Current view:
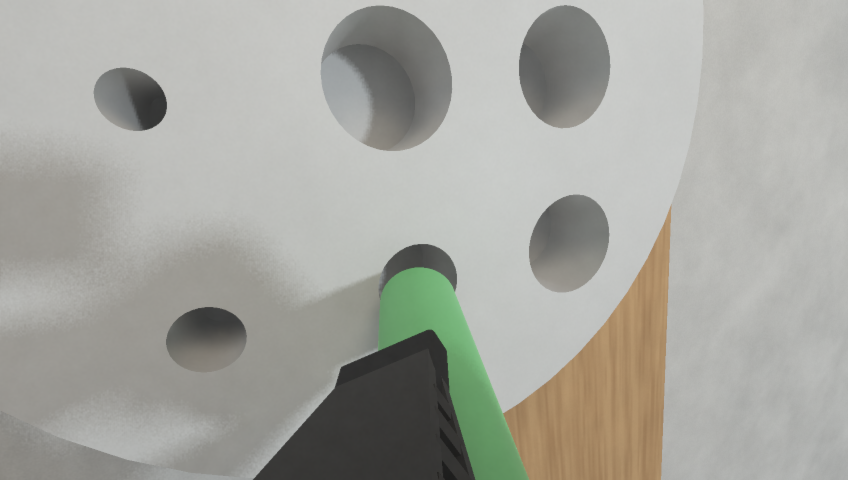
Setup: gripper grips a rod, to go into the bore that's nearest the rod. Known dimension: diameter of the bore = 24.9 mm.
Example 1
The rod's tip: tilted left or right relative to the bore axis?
right
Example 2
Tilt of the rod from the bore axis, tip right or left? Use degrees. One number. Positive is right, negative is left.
15
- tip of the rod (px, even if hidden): [417, 300]
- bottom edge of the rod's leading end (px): [417, 329]
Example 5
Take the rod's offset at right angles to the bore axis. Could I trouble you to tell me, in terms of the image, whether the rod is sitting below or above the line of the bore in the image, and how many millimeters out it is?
Below, 3.4 mm
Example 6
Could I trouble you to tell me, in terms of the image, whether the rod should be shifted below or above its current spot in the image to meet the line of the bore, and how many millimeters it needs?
Above, 3.4 mm
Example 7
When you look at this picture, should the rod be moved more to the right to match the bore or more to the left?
right
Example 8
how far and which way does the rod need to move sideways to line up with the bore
1.8 mm right
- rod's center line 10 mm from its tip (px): [420, 318]
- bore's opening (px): [419, 284]
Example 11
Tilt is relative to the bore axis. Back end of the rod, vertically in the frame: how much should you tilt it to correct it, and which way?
6°, up
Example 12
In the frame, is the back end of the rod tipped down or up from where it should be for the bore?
down
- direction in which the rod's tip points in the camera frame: [-0.09, -0.31, 0.95]
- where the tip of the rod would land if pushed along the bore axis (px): [413, 296]
